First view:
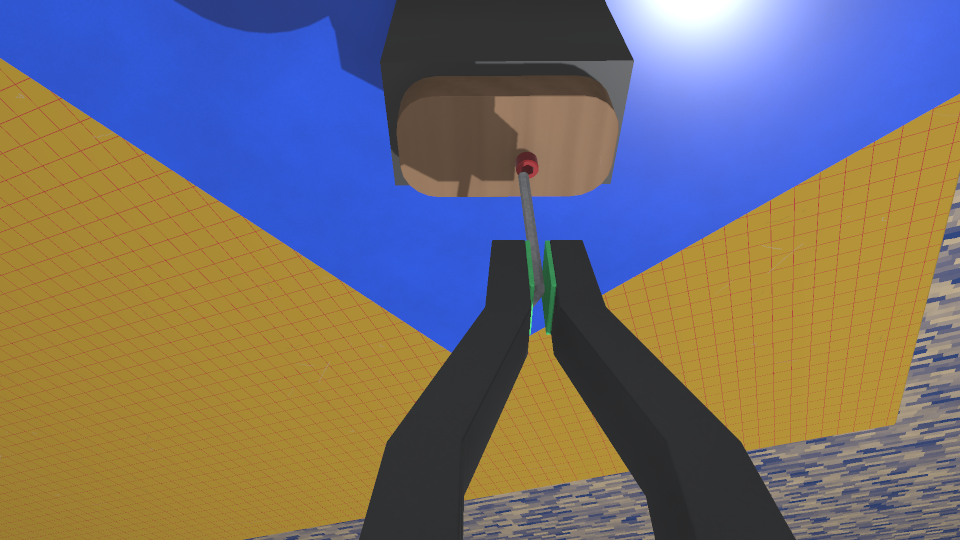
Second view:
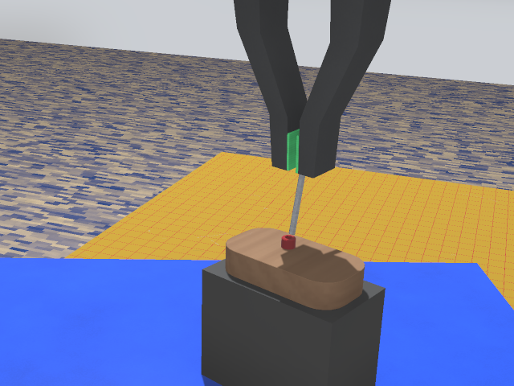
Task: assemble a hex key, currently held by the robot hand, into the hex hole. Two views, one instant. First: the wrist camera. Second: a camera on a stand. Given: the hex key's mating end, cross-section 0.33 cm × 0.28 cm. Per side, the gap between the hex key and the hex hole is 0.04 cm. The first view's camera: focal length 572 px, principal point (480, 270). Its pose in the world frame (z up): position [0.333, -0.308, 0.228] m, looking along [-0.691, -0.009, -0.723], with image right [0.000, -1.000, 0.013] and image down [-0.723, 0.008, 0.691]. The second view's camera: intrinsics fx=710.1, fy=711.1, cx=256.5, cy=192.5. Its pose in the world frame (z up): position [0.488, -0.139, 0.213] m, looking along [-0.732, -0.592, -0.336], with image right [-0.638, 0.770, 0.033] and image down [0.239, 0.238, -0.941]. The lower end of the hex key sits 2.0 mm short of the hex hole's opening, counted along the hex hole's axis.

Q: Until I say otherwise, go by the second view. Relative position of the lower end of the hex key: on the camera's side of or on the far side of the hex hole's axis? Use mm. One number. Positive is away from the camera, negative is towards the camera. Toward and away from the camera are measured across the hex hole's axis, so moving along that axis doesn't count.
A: -0.6

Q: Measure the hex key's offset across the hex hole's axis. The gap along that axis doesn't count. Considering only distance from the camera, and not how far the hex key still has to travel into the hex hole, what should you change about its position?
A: Move it farther from the camera

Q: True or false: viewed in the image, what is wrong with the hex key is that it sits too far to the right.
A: True

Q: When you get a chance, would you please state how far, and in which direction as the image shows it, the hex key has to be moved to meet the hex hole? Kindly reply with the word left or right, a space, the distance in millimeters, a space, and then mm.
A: left 1.4 mm

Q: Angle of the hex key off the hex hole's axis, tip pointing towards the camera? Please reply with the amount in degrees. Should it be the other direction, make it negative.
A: 16

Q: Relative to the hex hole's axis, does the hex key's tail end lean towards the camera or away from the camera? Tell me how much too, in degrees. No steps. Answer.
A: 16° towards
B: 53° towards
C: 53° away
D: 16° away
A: D

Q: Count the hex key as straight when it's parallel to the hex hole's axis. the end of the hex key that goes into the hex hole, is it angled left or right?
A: left

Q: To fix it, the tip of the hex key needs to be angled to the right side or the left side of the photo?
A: It needs to be angled to the right side.
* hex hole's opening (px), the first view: (527, 170)
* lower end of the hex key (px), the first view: (523, 174)
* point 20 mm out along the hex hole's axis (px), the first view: (532, 209)
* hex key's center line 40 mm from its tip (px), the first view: (539, 289)
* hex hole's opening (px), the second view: (288, 237)
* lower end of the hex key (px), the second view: (291, 234)
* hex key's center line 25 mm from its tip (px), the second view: (300, 182)
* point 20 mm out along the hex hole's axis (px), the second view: (290, 198)
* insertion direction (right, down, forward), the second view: [-0.03, 0.94, 0.34]
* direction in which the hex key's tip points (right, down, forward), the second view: [-0.17, 0.98, 0.08]
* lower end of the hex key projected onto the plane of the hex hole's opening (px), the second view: (291, 237)
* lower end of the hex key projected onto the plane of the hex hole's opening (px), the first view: (522, 171)
